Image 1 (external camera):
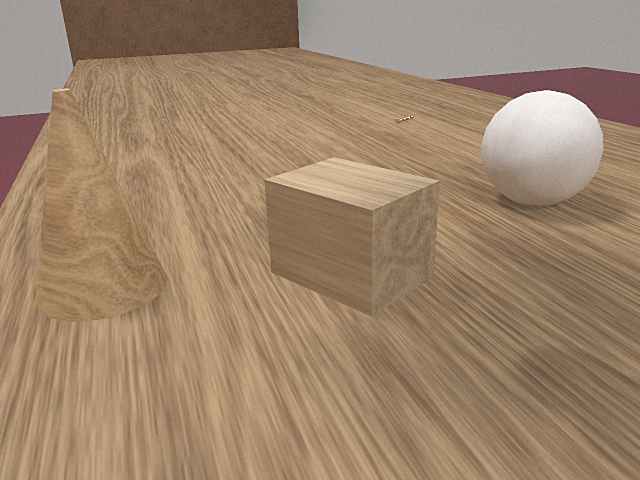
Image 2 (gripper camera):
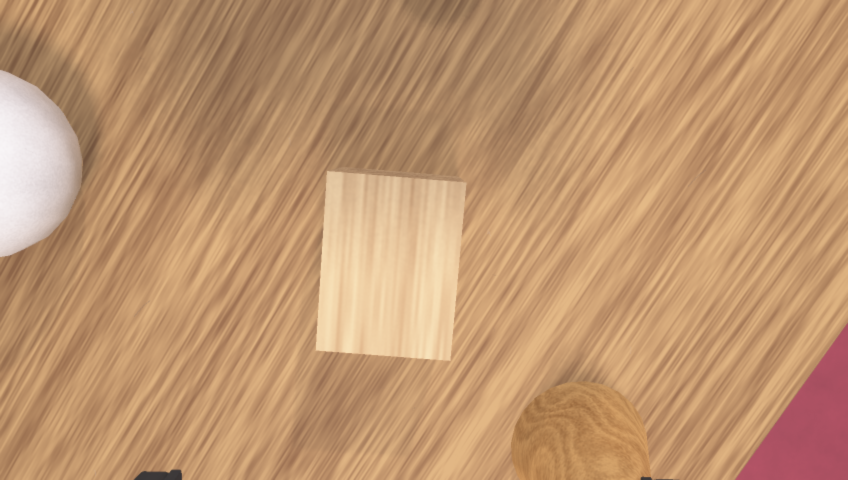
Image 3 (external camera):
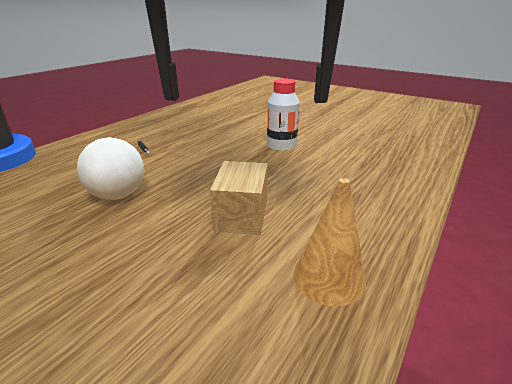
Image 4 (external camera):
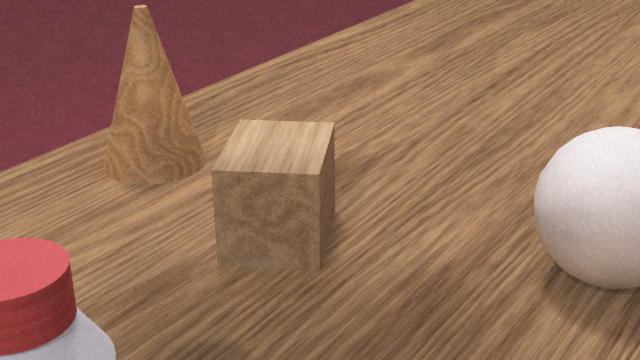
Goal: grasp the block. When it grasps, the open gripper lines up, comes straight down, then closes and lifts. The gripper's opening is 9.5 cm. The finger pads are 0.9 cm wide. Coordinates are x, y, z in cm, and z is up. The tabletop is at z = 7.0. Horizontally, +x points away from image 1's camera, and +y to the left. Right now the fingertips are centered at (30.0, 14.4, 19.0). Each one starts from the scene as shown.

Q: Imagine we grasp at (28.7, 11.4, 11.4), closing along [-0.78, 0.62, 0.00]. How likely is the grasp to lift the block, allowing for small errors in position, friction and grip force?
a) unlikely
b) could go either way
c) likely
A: b

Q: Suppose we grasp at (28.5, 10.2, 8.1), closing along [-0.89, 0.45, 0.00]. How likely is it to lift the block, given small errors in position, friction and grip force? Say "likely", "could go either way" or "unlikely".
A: likely

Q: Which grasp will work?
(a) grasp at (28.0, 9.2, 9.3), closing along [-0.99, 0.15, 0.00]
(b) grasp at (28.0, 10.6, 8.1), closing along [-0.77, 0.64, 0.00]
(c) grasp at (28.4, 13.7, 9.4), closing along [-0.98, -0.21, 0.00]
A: (b)

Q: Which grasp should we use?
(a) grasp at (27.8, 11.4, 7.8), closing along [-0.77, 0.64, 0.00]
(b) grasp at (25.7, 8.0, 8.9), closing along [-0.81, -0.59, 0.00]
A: (a)

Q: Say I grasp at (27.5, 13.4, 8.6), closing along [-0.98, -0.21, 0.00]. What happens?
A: It slips out as the fingers close.

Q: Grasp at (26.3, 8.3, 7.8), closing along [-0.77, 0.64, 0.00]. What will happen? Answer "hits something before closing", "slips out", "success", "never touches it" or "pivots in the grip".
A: never touches it
